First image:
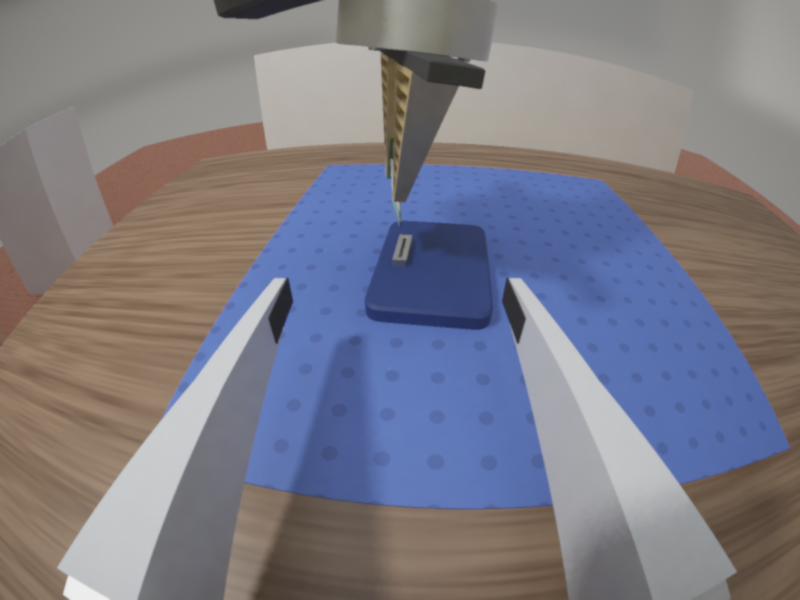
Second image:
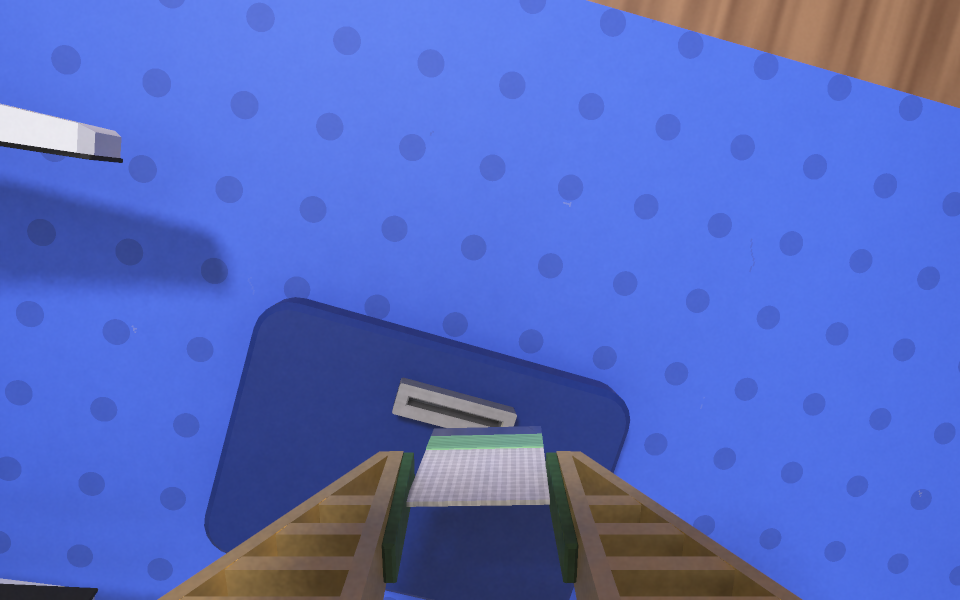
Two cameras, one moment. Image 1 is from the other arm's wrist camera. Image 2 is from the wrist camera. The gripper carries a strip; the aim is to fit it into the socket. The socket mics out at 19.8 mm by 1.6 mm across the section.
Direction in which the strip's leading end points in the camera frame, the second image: [0.06, -0.12, 0.99]
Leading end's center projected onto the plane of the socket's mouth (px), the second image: [481, 404]
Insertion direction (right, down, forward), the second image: [-0.07, -0.15, 0.99]
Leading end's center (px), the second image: [487, 430]
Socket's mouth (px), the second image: [455, 413]
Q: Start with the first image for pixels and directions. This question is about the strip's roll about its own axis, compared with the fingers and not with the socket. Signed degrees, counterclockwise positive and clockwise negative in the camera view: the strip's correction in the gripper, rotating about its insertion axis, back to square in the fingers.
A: -3°
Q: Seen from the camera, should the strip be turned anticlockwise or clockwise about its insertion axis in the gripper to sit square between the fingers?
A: Clockwise
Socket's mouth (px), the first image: [402, 246]
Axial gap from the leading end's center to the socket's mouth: 14.5 mm
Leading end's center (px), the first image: [396, 217]
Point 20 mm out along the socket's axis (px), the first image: [402, 211]
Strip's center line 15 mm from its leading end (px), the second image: [482, 463]
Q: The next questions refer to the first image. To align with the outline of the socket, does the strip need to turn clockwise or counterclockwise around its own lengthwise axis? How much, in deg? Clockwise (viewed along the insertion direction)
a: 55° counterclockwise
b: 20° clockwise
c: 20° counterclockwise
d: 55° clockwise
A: b
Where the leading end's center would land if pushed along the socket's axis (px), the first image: [397, 241]
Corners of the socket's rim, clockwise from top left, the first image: [403, 237], [406, 237], [401, 257], [398, 257]
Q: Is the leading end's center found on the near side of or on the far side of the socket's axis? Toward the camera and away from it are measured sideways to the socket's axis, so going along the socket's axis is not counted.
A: Far side
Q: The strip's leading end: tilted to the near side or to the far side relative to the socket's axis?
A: Far side
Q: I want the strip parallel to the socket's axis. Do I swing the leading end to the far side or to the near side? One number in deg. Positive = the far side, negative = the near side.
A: -8
